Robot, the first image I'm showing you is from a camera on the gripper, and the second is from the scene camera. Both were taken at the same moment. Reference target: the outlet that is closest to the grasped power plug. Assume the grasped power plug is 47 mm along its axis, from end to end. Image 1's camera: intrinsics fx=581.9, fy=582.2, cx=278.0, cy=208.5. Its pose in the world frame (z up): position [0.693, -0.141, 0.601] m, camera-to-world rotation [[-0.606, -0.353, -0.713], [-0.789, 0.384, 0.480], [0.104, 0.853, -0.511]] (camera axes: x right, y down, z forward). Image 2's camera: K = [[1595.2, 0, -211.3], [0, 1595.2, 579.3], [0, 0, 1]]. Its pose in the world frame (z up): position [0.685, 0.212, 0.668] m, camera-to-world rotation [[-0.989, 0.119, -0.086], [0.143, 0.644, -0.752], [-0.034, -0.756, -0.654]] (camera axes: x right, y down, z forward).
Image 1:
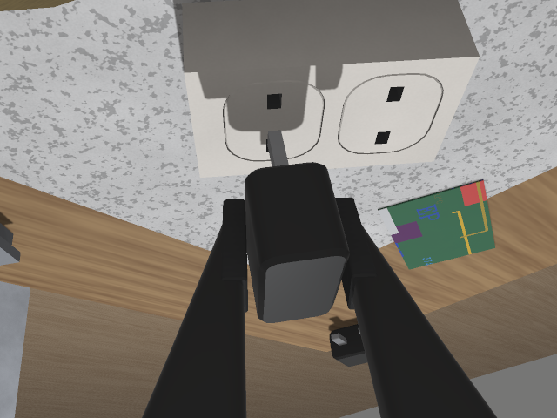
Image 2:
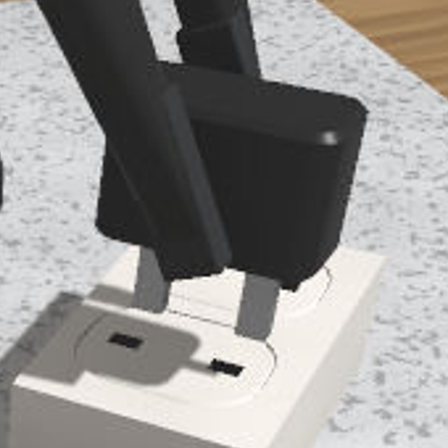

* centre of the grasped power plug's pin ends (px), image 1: (272, 157)
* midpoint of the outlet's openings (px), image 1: (273, 124)
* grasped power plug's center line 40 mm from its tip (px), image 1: (295, 269)
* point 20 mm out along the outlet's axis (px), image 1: (280, 175)
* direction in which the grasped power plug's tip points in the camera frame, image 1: [-0.17, -0.84, 0.51]
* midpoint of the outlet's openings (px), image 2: (174, 354)
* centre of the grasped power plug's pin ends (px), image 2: (200, 321)
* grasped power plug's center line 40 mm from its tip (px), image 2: (232, 133)
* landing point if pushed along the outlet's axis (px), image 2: (193, 362)
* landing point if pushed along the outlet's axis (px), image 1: (269, 133)
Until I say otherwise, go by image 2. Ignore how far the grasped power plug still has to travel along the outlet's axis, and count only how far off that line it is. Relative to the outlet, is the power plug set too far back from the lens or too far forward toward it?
Too far forward toward the lens, 2.4 mm.
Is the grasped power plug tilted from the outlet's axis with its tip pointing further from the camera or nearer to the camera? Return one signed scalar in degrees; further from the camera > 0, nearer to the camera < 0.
-4
